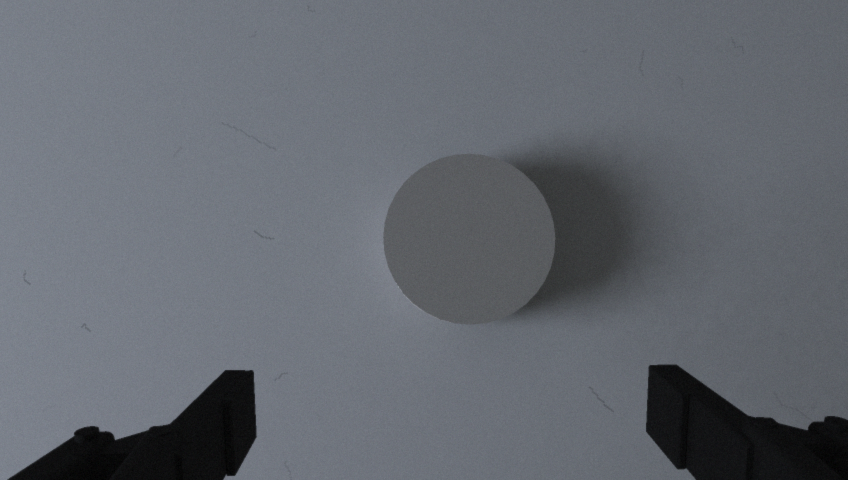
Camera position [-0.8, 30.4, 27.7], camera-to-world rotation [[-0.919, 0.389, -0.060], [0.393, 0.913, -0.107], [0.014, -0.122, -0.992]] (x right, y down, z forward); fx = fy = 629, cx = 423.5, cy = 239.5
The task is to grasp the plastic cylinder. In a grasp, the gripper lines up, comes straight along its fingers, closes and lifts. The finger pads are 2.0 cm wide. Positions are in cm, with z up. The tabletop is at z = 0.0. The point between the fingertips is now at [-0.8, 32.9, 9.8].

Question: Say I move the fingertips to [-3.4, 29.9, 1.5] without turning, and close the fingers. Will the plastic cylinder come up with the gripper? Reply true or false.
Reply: true

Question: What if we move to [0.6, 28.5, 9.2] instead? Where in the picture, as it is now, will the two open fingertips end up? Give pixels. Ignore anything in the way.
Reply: [158, 277] and [530, 273]

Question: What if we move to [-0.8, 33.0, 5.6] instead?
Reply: [287, 388] and [602, 384]
